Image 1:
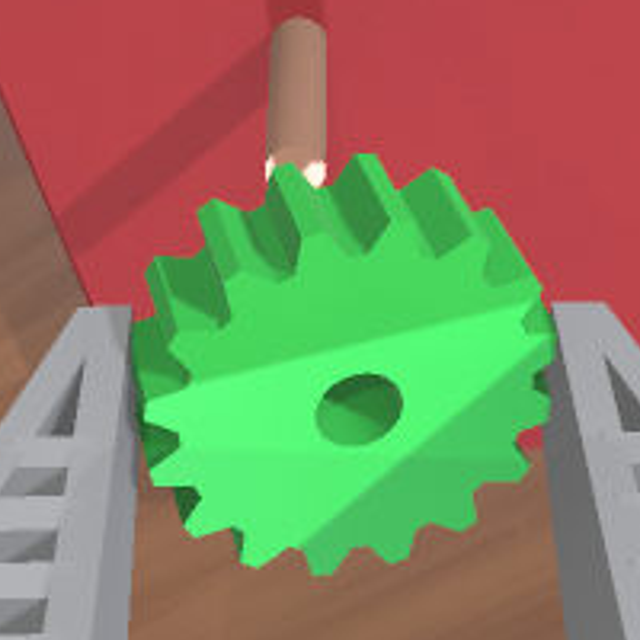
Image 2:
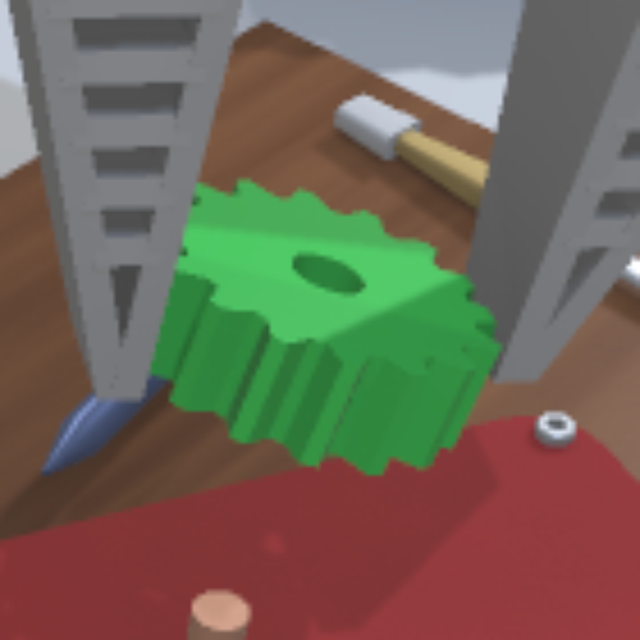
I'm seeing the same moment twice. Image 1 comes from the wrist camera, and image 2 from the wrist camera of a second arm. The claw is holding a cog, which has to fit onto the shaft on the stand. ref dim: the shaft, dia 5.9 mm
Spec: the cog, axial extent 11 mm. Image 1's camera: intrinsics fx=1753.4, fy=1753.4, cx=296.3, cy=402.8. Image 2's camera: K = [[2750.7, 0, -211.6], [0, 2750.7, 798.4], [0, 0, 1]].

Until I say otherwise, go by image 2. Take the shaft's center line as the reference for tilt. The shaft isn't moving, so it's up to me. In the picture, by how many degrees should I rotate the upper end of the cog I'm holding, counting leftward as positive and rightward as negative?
11°

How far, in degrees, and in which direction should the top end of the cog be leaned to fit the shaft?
11° to the left

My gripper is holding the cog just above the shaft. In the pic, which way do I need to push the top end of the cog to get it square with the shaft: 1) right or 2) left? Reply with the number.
2

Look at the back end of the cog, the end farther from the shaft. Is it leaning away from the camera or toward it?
Away

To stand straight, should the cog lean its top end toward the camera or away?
toward

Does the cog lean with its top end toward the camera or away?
away

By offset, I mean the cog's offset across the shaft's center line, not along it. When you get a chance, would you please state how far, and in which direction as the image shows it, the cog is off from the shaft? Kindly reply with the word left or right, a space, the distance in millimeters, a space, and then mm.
right 1.8 mm

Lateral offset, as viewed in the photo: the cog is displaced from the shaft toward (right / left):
Right

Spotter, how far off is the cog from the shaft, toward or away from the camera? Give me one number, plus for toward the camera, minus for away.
-4.1 mm

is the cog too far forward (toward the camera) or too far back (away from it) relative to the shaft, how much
too far back, 4.1 mm

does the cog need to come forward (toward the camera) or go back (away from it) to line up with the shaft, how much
forward, 4.1 mm
